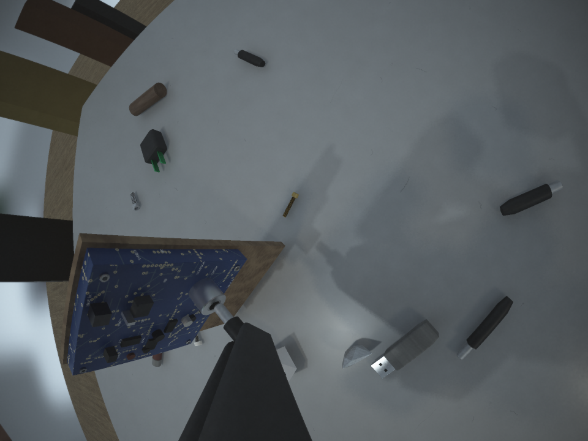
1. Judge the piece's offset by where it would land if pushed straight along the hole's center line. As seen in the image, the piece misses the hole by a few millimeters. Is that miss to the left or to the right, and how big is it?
To the right, 1.2 mm
